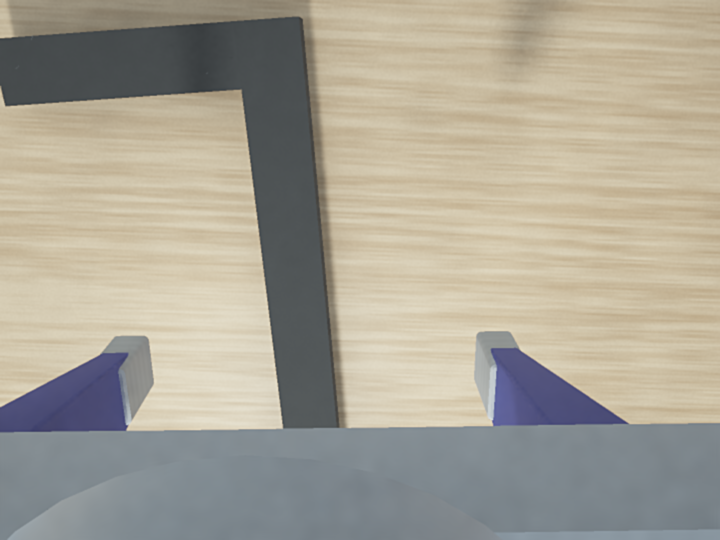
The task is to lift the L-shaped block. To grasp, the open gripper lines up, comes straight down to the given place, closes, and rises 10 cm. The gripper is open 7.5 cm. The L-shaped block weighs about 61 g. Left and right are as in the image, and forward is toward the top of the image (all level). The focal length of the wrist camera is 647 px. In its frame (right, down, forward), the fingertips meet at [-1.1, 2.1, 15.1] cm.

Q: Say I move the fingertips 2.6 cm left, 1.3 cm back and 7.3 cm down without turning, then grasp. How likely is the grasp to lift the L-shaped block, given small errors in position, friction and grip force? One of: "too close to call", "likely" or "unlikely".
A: likely

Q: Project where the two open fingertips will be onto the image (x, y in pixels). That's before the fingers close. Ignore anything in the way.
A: [143, 298] and [361, 295]

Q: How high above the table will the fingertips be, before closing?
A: 0.7 cm

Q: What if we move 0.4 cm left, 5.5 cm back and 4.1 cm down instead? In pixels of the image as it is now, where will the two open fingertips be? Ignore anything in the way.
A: [194, 458] and [429, 455]

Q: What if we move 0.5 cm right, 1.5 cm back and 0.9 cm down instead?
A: [190, 397] and [485, 394]

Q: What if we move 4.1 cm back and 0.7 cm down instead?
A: [175, 490] and [461, 486]

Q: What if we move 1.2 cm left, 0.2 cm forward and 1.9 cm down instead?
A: [125, 319] and [414, 316]

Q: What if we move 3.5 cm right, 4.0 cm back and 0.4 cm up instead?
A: [305, 511] and [607, 506]

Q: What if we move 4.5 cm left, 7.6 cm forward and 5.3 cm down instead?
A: [16, 19] and [292, 17]

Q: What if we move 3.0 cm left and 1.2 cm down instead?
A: [45, 339] and [346, 336]
